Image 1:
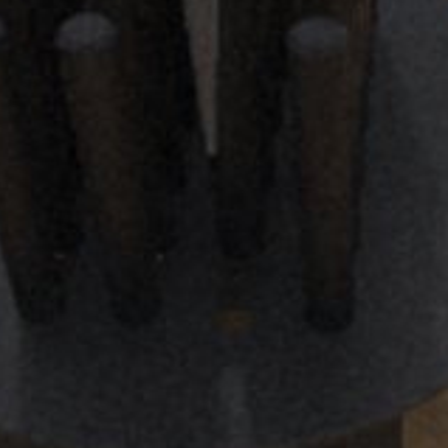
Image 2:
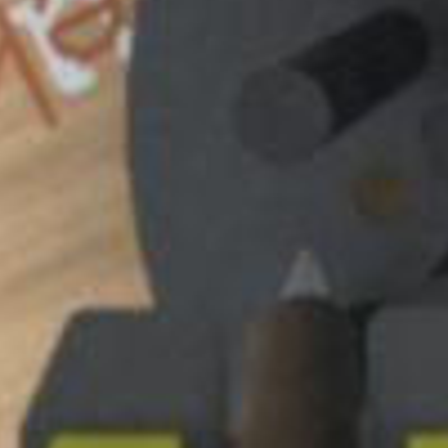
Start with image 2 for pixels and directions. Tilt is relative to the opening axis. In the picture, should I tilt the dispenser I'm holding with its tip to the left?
No

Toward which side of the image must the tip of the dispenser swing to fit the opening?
Right

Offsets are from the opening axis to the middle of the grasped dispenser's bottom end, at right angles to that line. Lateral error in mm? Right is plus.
-0.8 mm

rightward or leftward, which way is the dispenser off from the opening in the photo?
leftward

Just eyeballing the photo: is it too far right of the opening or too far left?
It's too far left.
